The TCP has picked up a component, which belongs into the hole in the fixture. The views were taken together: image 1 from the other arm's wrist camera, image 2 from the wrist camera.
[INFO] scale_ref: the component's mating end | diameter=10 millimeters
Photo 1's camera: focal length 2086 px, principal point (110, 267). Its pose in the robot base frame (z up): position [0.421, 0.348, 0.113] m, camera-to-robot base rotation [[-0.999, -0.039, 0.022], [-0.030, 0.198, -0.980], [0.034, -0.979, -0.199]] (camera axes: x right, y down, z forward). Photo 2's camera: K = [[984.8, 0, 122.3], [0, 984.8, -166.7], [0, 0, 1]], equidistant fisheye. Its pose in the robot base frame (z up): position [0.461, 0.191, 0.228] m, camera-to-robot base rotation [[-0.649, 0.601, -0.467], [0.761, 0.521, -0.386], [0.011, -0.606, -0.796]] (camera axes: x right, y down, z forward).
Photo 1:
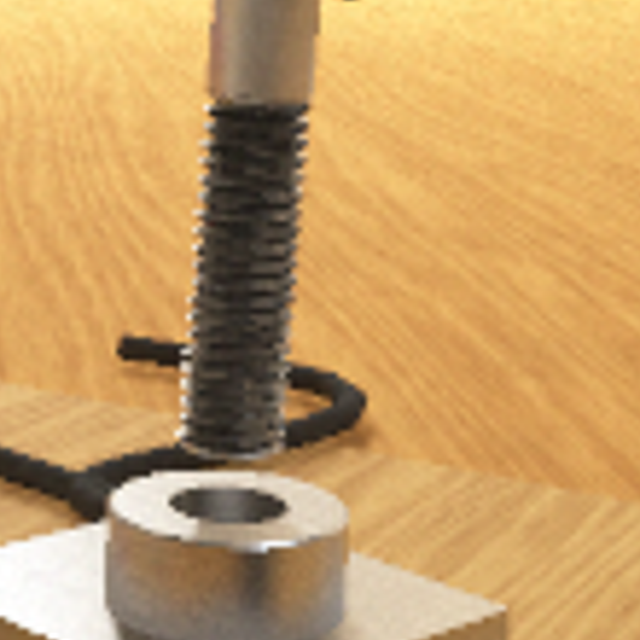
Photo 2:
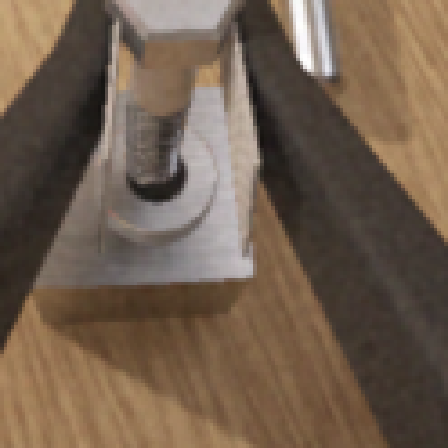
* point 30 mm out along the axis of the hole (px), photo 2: (165, 117)
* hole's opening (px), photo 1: (228, 504)
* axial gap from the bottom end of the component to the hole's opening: 5.0 mm
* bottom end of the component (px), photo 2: (150, 160)
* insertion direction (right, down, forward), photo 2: [-0.01, 0.61, 0.80]
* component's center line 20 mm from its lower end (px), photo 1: (247, 236)
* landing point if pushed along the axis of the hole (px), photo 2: (149, 168)
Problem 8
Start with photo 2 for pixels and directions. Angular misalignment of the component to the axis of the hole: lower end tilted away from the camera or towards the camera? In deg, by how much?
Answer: 2° towards
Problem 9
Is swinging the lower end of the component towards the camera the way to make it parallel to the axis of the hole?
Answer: no
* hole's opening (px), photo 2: (156, 174)
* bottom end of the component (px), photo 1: (230, 447)
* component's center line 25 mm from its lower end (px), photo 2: (158, 106)
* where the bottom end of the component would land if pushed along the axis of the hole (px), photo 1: (227, 498)
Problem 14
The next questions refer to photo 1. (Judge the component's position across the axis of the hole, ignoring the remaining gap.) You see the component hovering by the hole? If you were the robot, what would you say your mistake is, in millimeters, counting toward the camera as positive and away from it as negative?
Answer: -1.8 mm
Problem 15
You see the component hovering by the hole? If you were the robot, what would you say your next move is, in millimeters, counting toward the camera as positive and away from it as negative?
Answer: +1.8 mm
